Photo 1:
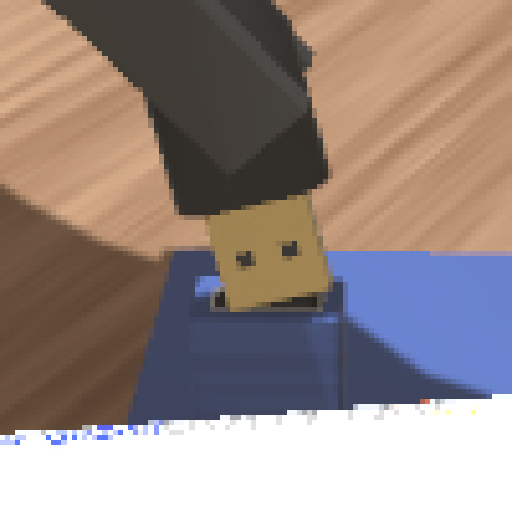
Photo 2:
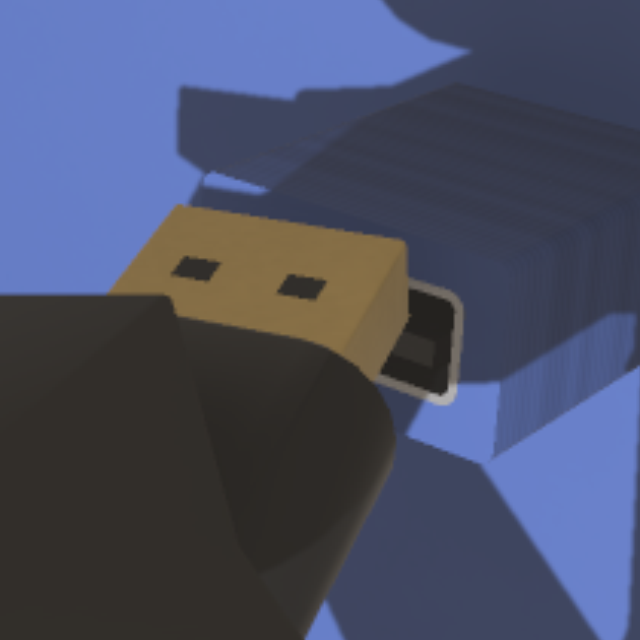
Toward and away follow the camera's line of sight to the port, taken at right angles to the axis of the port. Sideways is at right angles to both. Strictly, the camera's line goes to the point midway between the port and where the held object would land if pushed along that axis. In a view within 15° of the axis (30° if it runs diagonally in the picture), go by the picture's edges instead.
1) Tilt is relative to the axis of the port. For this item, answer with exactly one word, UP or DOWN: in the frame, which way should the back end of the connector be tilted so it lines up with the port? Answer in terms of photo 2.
UP

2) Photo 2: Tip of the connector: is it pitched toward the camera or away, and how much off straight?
Away, 4°

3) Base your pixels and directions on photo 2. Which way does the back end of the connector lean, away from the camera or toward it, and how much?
Toward the camera, 4 degrees.

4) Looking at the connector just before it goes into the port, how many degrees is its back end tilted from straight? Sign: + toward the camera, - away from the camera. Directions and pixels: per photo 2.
+4°

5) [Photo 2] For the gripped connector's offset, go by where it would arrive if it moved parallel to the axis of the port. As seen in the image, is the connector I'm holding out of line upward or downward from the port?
upward

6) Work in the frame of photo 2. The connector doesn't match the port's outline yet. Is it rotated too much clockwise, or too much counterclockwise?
It's rotated too much counterclockwise.

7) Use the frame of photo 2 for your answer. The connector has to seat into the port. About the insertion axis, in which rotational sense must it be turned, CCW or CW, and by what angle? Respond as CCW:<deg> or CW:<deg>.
CW:2

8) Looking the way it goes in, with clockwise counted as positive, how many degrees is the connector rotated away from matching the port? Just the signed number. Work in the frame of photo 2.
-2
